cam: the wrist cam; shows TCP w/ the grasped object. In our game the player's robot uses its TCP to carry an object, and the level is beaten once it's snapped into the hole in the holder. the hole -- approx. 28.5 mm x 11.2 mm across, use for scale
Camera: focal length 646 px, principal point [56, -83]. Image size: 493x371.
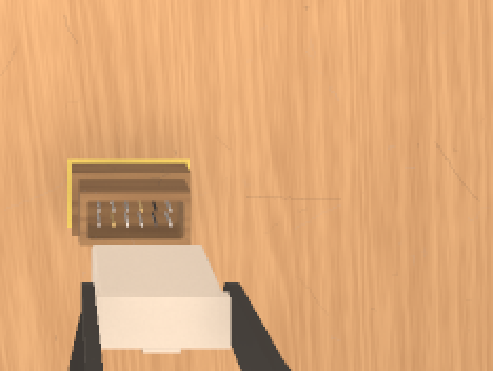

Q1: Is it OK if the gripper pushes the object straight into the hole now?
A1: Yes. It's lined up and straight, so slide it straight in.
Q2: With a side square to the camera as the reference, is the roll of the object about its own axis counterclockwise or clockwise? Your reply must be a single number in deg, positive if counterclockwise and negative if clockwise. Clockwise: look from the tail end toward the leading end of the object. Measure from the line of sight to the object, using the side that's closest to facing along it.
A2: -15
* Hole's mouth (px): [135, 220]
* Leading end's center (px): [147, 265]
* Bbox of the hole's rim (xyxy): [86, 201, 184, 239]
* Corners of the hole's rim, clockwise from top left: [86, 201], [184, 201], [184, 239], [86, 239]
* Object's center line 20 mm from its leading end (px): [159, 312]
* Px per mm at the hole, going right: 3.4
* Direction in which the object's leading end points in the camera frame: [0.00, 0.00, 1.00]
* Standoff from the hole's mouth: 2.4 cm
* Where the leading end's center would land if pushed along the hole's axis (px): [135, 220]
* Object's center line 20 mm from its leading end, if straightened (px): [159, 312]
